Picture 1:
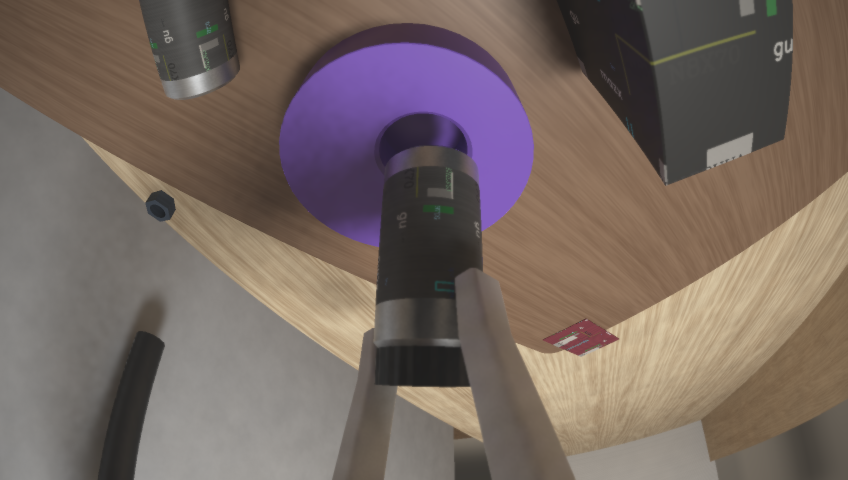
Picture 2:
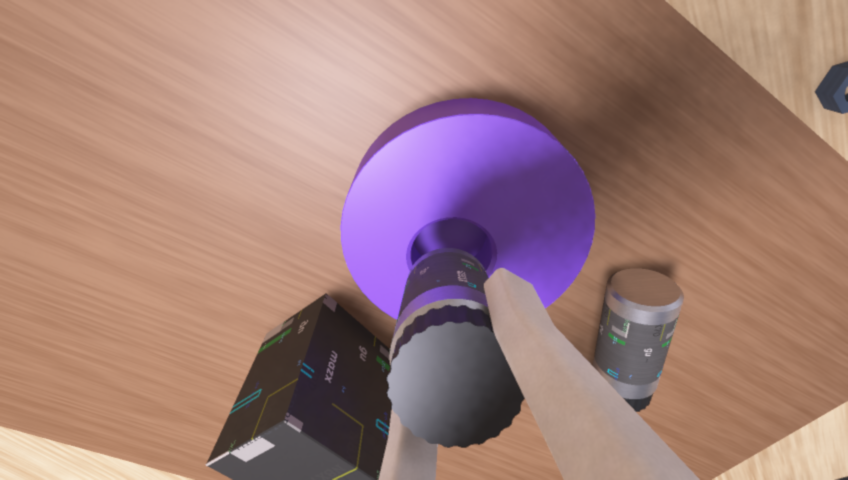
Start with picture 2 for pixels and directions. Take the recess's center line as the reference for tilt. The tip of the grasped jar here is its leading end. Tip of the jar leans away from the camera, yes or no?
Yes

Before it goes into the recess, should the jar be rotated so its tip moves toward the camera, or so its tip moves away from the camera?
It should be rotated so its tip moves toward the camera.

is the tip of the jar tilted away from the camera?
yes

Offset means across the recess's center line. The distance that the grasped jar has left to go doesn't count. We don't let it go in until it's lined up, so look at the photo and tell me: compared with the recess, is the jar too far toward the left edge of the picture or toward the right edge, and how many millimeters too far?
Toward the left edge, 3 mm

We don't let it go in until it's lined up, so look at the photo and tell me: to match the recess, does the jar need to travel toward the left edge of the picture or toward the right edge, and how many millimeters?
Toward the right edge, 3 mm

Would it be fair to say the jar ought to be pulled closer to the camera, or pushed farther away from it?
pulled

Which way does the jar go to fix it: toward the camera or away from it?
Toward the camera, 5 mm.

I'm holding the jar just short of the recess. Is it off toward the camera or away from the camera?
It's off away from the camera.
